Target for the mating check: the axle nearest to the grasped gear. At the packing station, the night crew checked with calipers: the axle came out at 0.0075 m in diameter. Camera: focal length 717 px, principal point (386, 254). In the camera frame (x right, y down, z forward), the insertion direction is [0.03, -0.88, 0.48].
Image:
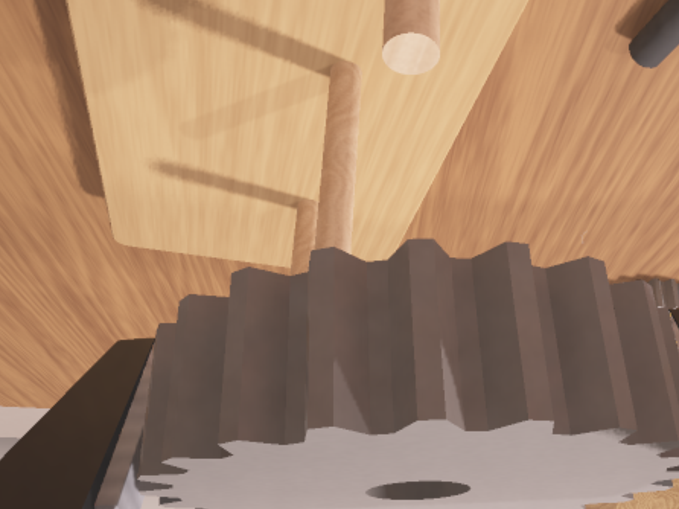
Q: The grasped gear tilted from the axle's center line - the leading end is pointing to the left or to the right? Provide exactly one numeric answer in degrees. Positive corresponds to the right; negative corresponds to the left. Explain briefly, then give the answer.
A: Leading end at (411, 358)
10 mm back along its center line: (416, 459)
If it were straight, that would be at (409, 459)
The difference has a component of 6.8 px to the right
At about 10.64 px/mm, that's 6.8 / 10.64 = 0.6 mm
Its back end leans asin(0.6 / 10) = 3° that way, so its leading end points to the left
Final answer: -3
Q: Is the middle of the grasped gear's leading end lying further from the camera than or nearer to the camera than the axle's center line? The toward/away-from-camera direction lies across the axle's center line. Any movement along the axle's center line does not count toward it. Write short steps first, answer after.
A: Leading end at (411, 358), axle at (411, 54)
Gap along the axis ≈ 41.6 mm
Pushed straight on, it lands at (416, 50)
Its miss has a component of 3.8 px nearer to the camera
Scale that way ≈ 5.63 px/mm
Offset = 3.8 / 5.63 = 0.7 mm
Final answer: Nearer
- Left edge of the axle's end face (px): (382, 54)
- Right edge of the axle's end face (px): (440, 54)
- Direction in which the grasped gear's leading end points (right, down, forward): [-0.03, -0.88, 0.47]
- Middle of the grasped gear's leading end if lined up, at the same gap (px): (404, 360)
